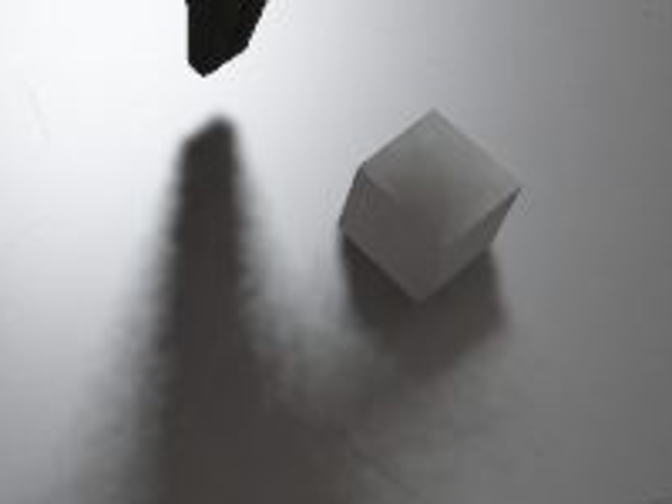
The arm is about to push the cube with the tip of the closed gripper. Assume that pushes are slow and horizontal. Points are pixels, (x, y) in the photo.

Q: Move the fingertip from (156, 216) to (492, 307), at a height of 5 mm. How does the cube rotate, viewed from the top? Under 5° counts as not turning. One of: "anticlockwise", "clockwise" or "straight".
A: anticlockwise
